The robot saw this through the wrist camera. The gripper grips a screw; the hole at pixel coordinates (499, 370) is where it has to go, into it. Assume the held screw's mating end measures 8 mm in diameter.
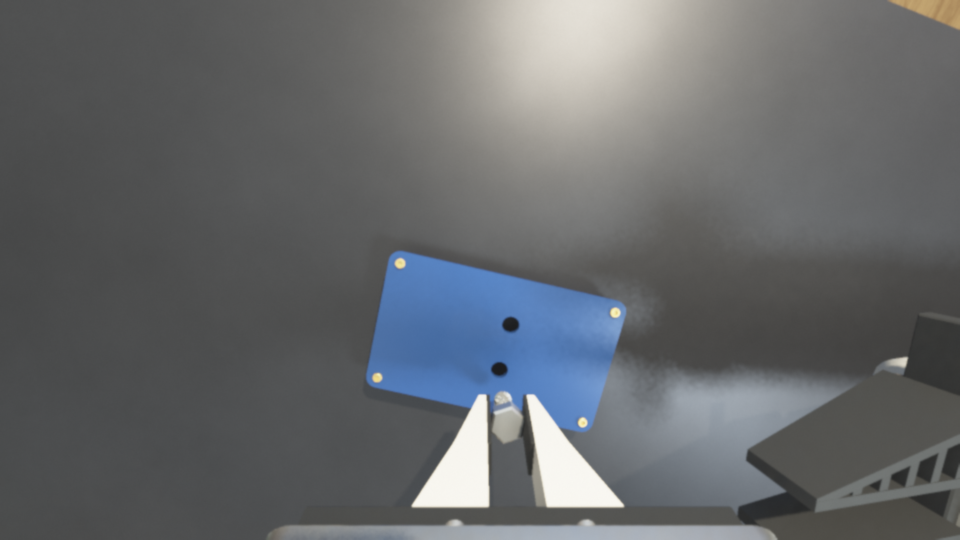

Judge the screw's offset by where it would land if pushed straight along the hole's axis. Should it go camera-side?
Yes.
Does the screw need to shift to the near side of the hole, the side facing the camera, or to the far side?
near
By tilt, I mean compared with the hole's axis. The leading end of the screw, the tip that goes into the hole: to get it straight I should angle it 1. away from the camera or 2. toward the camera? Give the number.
2
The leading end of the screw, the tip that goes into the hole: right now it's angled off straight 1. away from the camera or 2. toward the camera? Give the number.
1
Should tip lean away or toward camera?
toward
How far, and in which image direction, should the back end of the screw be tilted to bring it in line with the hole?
2° to the left
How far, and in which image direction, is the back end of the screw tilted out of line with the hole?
2° to the right
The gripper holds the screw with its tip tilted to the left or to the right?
The tip is tilted to the left.
